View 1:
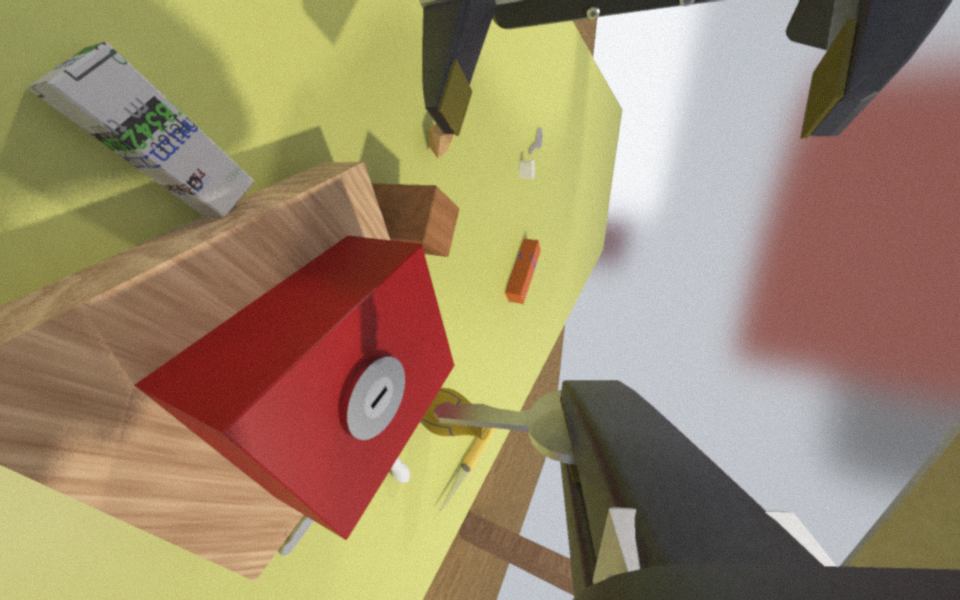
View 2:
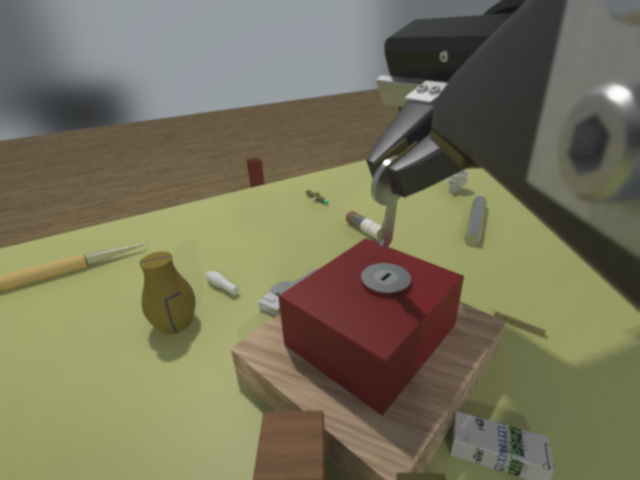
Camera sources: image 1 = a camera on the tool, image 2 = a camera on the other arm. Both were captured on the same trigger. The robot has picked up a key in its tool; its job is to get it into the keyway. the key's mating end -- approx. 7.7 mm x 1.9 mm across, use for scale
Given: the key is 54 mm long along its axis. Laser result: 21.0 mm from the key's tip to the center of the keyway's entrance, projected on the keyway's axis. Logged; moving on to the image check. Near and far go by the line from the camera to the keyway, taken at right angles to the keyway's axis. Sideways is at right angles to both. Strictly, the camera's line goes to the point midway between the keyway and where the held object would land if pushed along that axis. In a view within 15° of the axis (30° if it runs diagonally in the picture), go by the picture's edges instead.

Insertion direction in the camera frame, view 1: [-0.90, -0.16, 0.40]
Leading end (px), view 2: (385, 246)
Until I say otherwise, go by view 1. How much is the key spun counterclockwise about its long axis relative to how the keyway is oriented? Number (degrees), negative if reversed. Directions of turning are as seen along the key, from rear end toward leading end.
-14
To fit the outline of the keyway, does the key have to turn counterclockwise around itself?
Yes
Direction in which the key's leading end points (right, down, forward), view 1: [-0.92, 0.05, 0.38]
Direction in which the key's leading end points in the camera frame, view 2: [0.03, 0.75, 0.66]
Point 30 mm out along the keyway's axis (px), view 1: (457, 425)
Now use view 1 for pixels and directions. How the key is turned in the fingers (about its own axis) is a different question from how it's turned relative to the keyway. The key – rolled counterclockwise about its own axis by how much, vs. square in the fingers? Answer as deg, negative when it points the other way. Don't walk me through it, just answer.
-1
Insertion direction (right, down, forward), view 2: [0.04, 0.87, 0.48]
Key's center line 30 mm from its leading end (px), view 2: (390, 201)
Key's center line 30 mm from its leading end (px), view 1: (529, 418)
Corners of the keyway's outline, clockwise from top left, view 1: (385, 385), (387, 389), (372, 409), (370, 405)
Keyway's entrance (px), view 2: (385, 276)
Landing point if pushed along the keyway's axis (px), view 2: (383, 278)
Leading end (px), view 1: (435, 410)
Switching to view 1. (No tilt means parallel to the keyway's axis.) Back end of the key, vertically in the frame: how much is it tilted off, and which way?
12°, up
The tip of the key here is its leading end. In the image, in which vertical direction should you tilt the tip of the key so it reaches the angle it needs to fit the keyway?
Up
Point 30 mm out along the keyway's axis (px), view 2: (388, 230)
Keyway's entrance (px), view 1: (379, 397)
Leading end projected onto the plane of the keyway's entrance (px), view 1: (383, 392)
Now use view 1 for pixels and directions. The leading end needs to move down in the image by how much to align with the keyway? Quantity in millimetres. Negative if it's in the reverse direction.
2.0
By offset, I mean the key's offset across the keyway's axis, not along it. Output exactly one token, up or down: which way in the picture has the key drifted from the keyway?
up
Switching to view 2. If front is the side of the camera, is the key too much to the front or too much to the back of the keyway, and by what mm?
Too much to the front, 1.9 mm.
